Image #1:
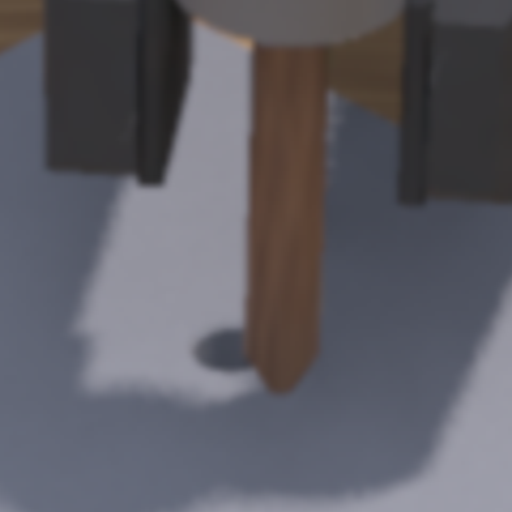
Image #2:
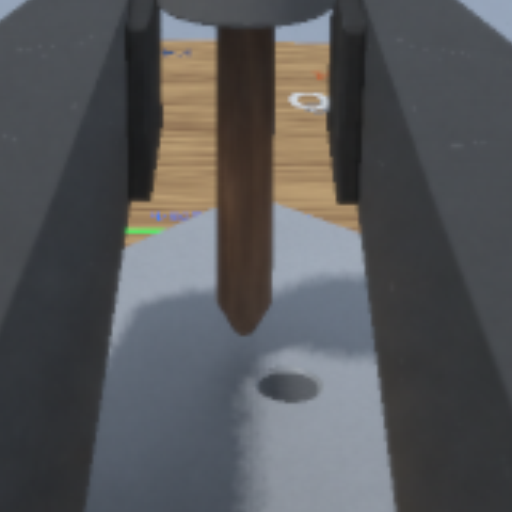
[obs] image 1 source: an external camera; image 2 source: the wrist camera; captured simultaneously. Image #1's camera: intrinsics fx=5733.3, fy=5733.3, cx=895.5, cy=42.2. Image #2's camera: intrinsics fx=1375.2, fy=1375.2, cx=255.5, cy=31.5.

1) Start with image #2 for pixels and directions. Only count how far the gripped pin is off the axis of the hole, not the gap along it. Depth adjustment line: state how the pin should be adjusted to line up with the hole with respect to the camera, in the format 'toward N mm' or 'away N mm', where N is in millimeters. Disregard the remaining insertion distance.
toward 7 mm
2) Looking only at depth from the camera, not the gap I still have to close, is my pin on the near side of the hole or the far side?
It's on the far side.
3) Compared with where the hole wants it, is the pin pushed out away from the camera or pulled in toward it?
Pushed out
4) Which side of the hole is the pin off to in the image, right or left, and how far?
Left, 5 mm
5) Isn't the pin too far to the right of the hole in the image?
No
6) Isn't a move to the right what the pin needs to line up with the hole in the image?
Yes
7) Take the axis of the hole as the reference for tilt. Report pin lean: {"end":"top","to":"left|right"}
{"end":"top","to":"left"}
